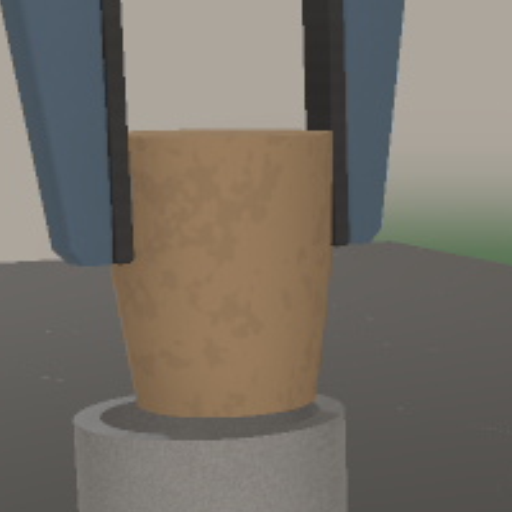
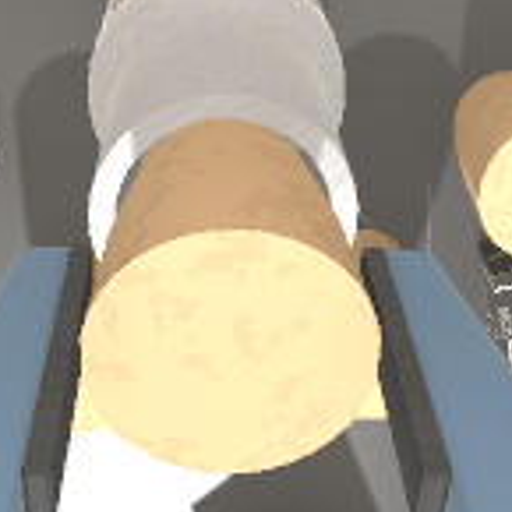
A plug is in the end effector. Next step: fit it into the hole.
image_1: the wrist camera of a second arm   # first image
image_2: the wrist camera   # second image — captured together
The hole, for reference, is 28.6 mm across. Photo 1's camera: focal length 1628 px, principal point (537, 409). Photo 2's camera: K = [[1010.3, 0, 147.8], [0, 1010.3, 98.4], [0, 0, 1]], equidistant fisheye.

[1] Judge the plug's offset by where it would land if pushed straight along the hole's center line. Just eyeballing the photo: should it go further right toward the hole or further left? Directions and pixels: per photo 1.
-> It should go further left.
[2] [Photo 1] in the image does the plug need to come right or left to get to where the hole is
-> left
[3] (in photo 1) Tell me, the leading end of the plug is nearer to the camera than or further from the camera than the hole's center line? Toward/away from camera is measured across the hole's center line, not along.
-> nearer
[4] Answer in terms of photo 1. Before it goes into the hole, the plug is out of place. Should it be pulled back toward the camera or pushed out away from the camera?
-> Pushed out
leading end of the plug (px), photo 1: (227, 399)
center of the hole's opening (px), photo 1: (211, 411)
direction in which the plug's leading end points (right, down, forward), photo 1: [0.00, 0.98, 0.20]
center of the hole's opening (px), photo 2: (223, 220)
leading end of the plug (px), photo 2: (222, 202)
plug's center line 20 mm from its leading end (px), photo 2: (227, 285)
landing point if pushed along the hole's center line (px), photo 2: (222, 194)
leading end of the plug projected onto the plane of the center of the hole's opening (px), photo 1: (227, 416)
